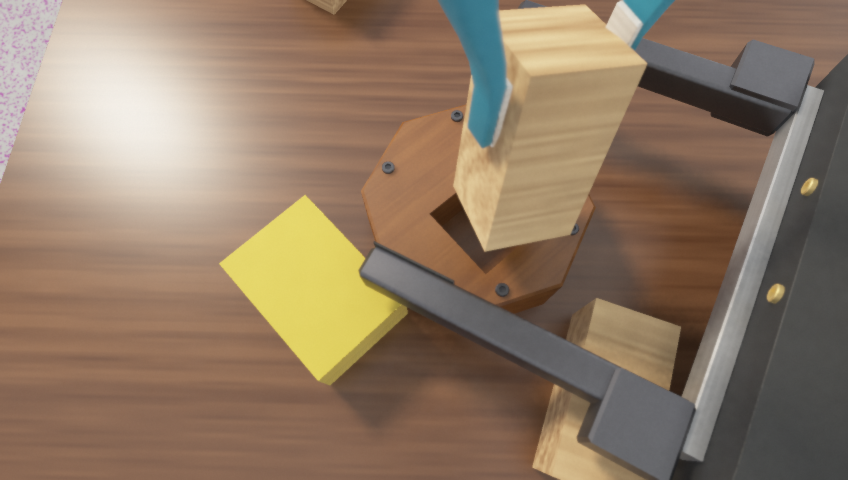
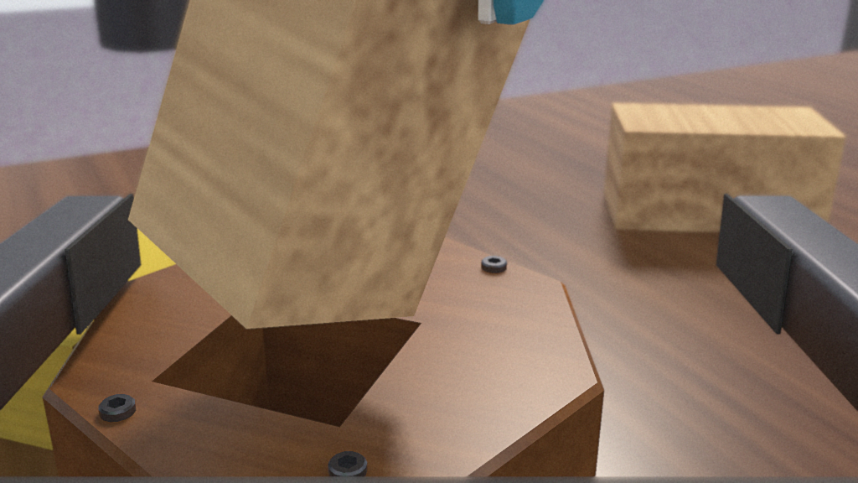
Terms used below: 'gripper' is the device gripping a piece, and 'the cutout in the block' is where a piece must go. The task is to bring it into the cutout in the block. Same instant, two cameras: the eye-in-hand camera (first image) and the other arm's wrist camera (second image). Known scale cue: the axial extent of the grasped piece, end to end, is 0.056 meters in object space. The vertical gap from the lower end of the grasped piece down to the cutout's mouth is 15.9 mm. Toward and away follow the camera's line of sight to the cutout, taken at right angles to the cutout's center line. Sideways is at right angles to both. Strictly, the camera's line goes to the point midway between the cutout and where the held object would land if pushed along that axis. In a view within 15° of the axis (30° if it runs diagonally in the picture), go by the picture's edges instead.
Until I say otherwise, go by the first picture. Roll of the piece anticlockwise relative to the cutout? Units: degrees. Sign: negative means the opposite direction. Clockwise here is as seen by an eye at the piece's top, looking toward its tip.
-25
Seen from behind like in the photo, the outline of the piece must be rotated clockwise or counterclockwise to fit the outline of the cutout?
counterclockwise
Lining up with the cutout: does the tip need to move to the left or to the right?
Left
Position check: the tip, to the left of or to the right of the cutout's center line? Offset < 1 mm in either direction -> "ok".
Right
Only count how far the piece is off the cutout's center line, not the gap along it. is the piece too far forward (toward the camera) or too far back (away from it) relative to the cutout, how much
too far forward, 2 mm
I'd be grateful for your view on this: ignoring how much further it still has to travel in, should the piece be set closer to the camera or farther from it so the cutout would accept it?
farther
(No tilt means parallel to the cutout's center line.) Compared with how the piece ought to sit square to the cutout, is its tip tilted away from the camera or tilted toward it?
Toward it
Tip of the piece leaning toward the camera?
Yes
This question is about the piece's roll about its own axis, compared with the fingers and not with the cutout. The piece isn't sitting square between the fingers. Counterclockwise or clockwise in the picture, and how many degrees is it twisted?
Clockwise, 11°
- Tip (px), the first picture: (509,209)
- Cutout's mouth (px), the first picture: (487,217)
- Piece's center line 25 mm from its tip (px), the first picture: (528,145)
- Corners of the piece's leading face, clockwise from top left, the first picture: (453,186), (531,173), (570,234), (484,251)
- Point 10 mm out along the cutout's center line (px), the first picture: (491,206)
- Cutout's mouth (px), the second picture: (294,350)
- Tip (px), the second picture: (273,268)
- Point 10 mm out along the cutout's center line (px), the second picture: (290,288)
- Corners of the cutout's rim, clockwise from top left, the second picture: (151,381), (259,291), (421,322), (339,427)
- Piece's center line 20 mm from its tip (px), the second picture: (321,126)
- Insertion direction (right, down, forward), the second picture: [-0.01, 0.91, 0.40]
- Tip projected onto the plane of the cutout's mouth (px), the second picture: (281,372)
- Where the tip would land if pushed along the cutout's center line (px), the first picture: (502,228)
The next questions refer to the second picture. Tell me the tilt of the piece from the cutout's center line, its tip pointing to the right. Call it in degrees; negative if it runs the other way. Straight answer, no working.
-21
